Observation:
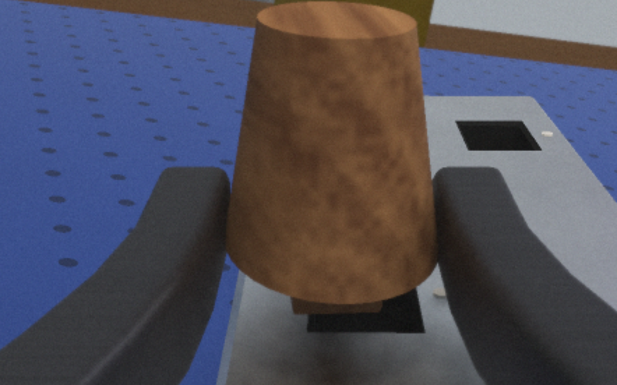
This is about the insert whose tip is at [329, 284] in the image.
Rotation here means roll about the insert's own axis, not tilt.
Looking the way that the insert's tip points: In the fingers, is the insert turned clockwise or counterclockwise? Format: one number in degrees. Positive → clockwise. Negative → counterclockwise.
-6.7

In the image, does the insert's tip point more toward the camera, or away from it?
Away

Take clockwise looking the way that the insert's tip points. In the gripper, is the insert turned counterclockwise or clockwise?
Counterclockwise

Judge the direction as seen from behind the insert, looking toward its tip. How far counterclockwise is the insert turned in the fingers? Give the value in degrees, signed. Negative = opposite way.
6.7

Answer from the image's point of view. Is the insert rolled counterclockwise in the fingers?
Yes
